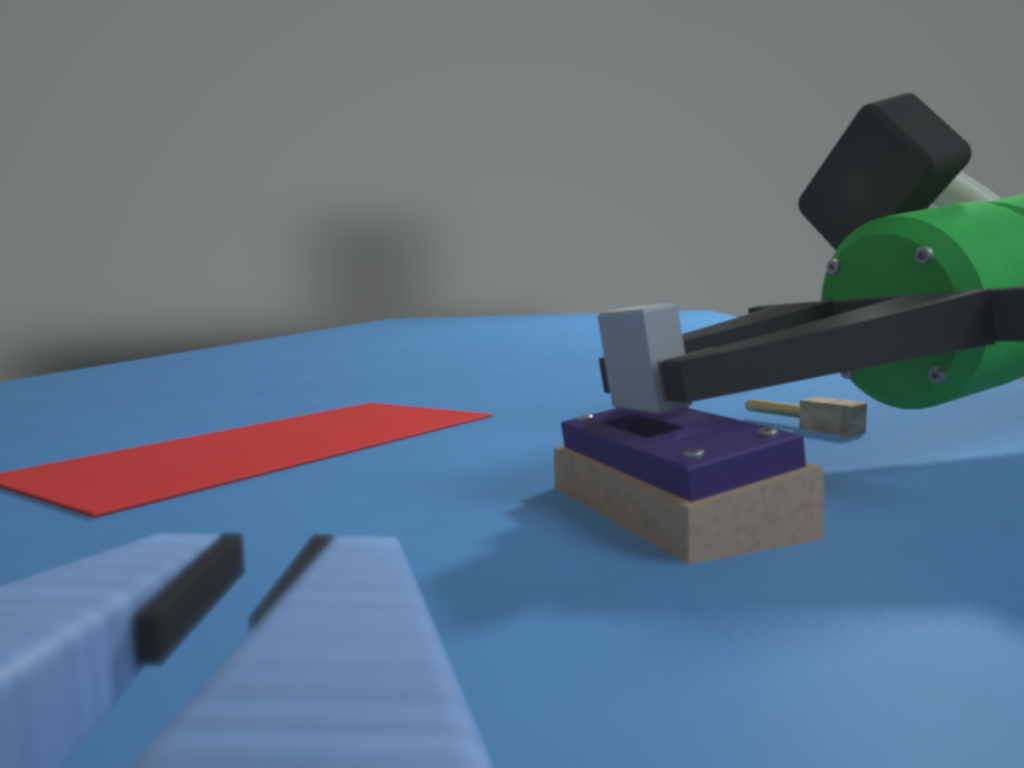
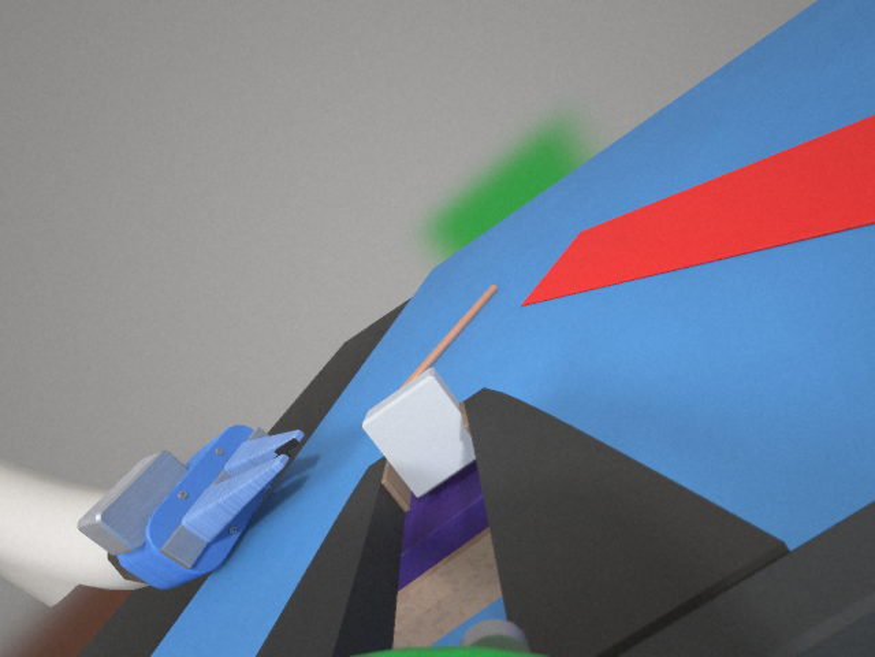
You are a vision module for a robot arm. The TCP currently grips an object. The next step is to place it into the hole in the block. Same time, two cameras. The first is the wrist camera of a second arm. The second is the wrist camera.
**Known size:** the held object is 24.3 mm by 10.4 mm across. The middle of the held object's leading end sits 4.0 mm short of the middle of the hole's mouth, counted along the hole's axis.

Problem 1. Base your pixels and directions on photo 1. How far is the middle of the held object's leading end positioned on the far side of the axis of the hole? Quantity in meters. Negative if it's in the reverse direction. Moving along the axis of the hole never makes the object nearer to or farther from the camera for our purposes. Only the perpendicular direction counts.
+0.0017

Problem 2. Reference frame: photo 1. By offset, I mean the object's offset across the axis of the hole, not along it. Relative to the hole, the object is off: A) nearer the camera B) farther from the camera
B

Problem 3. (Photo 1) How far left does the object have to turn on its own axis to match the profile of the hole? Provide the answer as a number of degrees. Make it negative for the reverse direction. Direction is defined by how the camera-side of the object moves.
+1

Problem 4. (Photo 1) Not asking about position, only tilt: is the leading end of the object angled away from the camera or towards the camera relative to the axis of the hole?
Towards

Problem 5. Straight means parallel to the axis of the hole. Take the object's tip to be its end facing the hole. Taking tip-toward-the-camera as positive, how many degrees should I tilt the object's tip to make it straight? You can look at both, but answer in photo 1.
-3 degrees

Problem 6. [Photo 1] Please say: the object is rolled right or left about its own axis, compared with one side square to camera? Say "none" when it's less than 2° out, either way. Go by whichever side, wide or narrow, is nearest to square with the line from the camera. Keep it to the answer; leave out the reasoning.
Right
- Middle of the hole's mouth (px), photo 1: [640, 425]
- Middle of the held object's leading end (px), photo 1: [651, 407]
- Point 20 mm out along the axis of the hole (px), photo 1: [631, 353]
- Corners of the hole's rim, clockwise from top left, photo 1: [599, 422], [635, 413], [685, 427], [647, 438]
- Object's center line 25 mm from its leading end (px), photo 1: [636, 317]
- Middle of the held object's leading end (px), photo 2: [453, 467]
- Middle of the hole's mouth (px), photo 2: [461, 470]
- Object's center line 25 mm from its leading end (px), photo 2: [402, 400]
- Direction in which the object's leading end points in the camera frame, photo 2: [0.58, 0.80, 0.13]
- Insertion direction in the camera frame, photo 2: [0.63, 0.77, 0.13]
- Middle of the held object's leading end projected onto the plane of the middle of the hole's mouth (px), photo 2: [461, 477]
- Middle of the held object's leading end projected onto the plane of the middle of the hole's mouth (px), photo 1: [652, 422]
